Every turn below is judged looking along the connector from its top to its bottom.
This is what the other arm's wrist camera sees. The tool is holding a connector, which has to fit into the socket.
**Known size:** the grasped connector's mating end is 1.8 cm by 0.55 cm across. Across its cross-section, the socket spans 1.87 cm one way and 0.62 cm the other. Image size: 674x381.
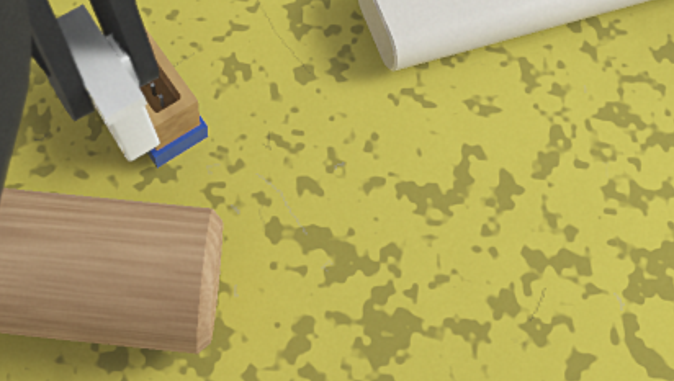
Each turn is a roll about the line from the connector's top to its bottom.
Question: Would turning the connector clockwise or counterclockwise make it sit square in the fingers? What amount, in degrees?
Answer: Counterclockwise, 1°
